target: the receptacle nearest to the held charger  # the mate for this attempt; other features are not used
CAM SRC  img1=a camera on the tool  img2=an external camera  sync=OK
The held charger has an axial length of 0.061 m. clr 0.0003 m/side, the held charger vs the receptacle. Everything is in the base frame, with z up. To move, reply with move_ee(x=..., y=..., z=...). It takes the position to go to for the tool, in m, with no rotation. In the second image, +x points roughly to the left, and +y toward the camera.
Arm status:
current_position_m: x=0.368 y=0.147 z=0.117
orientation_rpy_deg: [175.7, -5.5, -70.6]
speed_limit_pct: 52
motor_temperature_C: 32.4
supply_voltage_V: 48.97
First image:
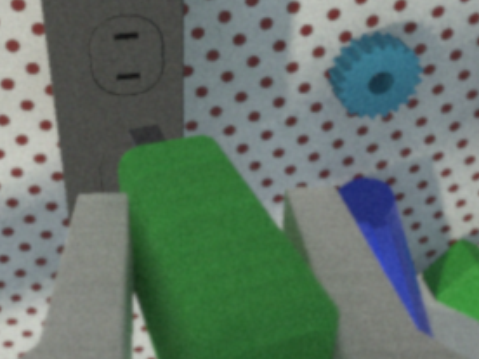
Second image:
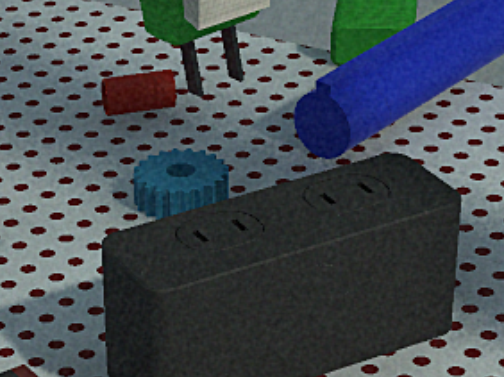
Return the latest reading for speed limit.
52%
